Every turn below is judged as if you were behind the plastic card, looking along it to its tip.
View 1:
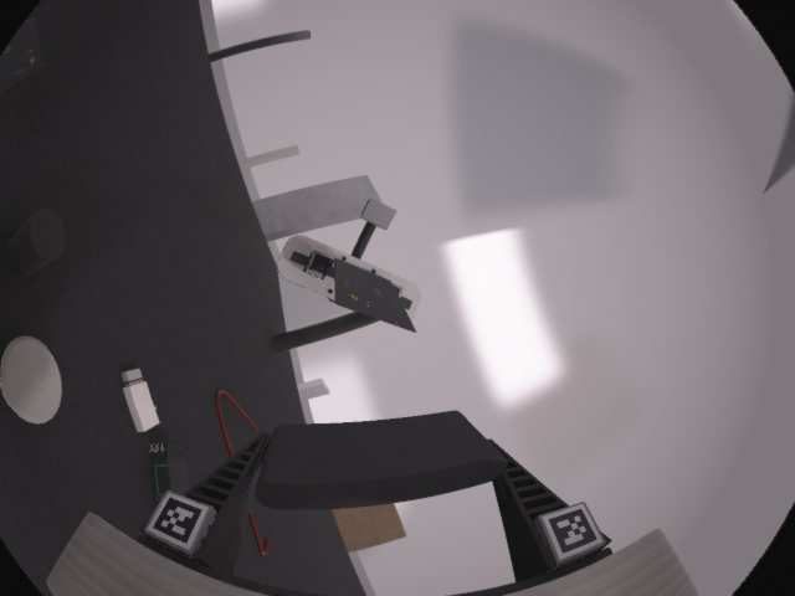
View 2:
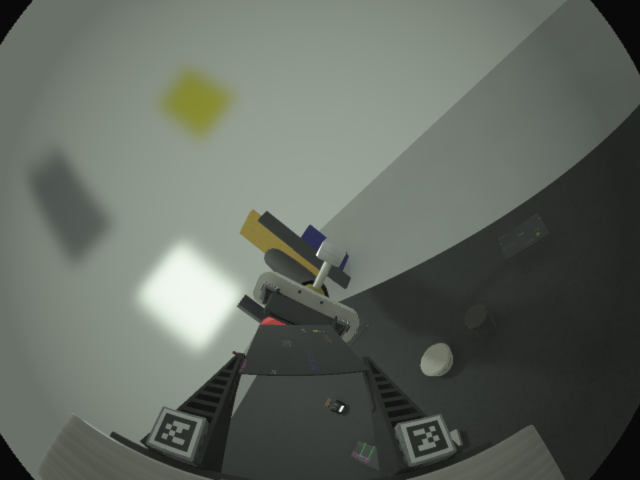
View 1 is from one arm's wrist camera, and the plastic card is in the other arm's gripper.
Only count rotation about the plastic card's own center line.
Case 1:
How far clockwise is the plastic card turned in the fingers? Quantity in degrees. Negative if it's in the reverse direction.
-1
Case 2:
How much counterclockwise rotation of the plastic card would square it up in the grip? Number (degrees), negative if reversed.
-1
